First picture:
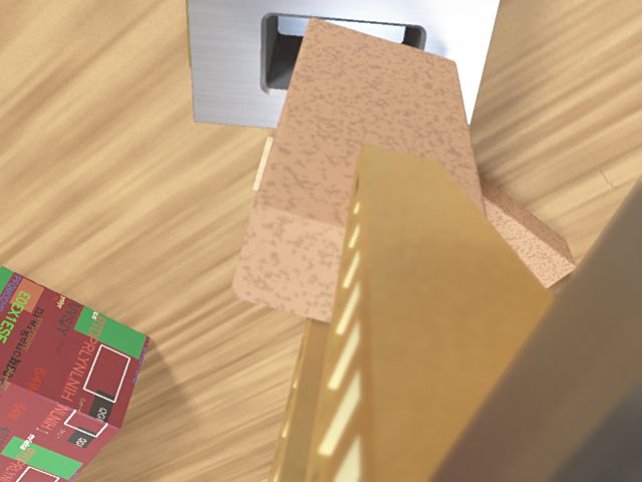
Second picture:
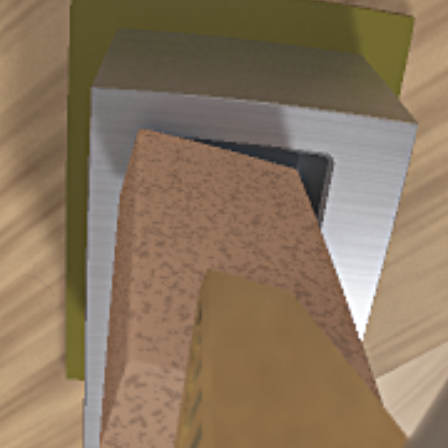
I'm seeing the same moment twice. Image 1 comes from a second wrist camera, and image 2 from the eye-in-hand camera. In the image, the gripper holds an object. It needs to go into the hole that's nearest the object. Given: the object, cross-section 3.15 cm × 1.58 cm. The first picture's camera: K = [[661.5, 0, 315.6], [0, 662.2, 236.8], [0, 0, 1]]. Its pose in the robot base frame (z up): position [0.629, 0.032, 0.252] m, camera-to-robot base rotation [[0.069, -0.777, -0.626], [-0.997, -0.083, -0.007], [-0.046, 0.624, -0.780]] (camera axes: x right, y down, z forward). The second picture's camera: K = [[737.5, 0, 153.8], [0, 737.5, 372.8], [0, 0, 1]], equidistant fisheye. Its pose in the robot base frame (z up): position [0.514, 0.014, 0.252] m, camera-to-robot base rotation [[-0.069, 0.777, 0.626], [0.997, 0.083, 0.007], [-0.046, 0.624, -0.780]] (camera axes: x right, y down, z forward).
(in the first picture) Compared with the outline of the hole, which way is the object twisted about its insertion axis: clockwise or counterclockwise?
It's twisted clockwise.
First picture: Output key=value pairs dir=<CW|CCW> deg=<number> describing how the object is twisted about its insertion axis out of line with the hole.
dir=CW deg=11
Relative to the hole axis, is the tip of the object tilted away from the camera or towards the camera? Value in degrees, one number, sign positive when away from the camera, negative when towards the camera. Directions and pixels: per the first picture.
2
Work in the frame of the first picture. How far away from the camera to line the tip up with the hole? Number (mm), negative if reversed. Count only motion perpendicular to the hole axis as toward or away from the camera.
-2
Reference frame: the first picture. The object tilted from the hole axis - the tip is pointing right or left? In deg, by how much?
Right, 3°
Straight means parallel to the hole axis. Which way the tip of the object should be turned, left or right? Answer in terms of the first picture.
It should be turned to the left.
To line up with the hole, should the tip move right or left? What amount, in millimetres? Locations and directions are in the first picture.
Left, 7 mm
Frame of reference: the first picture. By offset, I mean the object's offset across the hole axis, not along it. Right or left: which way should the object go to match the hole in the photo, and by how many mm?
Left, 7 mm
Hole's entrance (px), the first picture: (340, 61)
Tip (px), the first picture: (372, 74)
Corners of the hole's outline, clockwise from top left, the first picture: (266, 16), (423, 30), (410, 102), (264, 90)
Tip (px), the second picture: (208, 185)
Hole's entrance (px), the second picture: (242, 187)
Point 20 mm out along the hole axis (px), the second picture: (249, 234)
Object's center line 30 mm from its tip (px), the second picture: (220, 268)
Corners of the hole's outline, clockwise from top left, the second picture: (163, 140), (330, 158), (315, 232), (157, 216)
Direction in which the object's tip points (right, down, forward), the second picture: [0.00, -0.65, 0.76]
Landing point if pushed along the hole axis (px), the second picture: (208, 179)
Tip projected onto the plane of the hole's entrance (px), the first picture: (372, 68)
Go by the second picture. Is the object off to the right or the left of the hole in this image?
The left
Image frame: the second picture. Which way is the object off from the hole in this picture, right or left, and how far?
Left, 6 mm
